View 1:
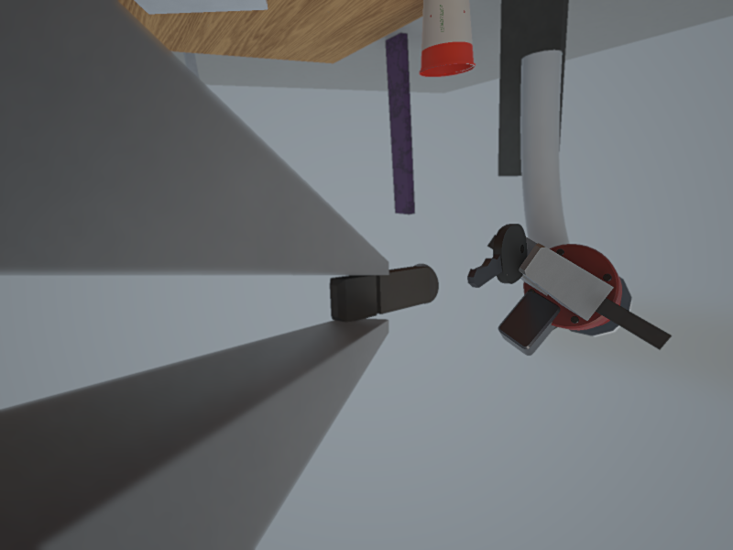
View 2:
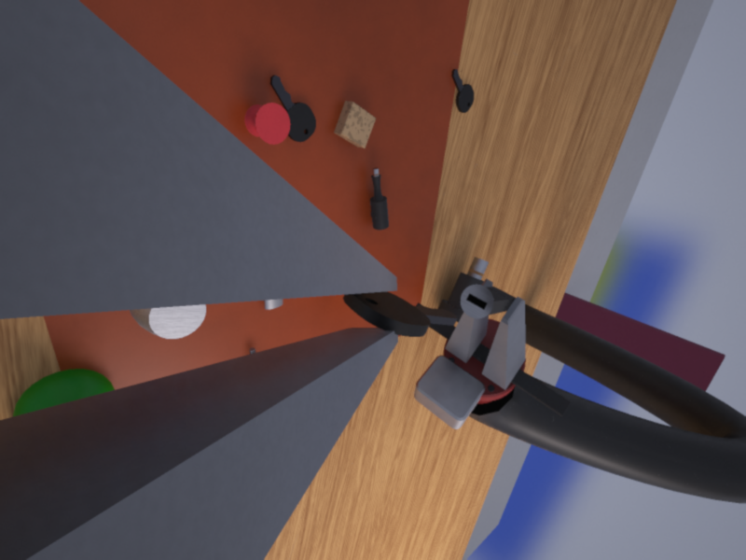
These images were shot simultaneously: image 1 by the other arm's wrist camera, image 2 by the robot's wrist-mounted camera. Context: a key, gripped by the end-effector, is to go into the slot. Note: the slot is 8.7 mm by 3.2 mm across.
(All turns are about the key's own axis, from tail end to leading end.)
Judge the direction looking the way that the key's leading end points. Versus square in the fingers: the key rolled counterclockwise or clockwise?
Clockwise
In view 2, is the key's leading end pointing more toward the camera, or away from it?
Away
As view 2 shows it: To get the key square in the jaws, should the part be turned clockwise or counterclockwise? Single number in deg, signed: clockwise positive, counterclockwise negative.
-27
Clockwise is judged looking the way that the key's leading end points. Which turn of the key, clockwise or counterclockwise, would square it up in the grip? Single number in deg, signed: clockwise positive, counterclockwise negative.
-27
